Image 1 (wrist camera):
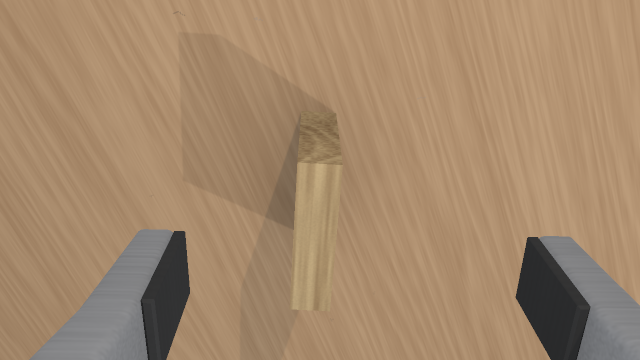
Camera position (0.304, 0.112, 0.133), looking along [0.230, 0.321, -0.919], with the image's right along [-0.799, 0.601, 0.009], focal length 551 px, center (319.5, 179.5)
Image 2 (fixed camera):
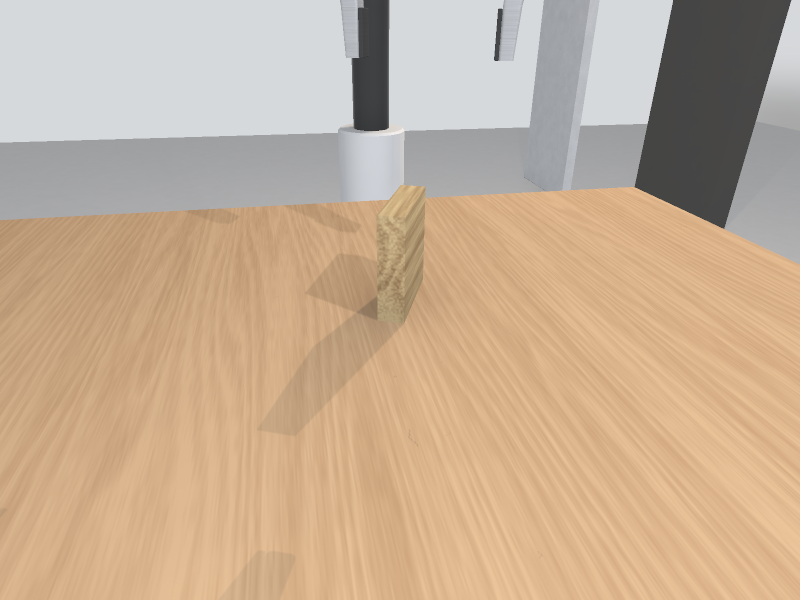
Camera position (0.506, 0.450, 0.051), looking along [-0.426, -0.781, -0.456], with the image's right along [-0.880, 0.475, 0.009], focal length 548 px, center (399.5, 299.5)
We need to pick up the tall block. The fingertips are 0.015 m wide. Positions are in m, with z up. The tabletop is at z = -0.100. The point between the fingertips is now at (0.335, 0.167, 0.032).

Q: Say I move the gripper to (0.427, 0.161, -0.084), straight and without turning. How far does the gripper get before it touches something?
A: About 0.090 m
